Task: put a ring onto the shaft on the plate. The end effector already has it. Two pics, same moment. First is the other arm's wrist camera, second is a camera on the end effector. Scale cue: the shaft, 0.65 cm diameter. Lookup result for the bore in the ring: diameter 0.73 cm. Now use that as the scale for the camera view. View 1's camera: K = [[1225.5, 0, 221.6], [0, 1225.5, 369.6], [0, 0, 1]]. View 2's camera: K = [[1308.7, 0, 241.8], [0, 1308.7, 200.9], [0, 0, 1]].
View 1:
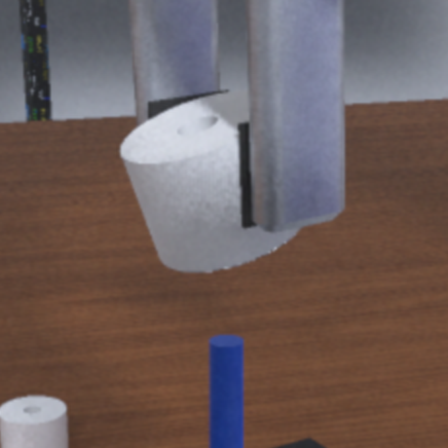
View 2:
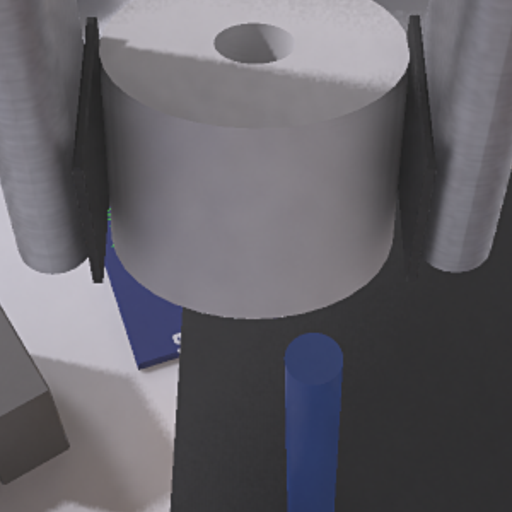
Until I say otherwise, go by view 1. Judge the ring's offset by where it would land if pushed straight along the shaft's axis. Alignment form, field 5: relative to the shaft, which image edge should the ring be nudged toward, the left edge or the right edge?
Left edge
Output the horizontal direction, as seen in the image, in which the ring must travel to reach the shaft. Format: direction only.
left
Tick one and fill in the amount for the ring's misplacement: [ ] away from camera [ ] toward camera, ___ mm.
Toward camera, 6.6 mm
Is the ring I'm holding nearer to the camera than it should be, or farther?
It's nearer than it should be.
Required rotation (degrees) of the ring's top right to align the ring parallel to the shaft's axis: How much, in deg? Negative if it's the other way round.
17.0
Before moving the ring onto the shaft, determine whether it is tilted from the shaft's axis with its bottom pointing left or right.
right
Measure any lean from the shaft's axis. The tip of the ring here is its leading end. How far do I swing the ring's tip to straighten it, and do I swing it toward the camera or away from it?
9.0°, toward the camera
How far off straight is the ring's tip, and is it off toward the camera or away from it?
9.0°, away from the camera
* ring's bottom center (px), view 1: (233,232)
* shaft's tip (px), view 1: (226,340)
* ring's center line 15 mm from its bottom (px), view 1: (207,156)
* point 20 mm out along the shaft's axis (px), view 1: (226,238)
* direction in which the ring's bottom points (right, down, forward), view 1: [0.30, 0.82, 0.49]
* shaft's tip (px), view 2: (313,358)
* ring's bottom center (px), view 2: (252,227)
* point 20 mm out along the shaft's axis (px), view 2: (315,264)
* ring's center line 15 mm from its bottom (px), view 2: (253,97)
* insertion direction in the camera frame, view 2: [0.04, 0.56, 0.83]
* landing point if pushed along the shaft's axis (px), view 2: (258,338)
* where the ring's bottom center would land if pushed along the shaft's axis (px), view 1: (233,353)
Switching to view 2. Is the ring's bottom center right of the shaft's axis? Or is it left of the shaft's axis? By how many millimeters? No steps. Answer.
6.2 mm left
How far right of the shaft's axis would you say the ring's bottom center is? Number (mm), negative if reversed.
-6.2
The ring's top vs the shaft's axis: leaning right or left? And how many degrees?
2.2 degrees right
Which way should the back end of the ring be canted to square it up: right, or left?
It should be canted left.
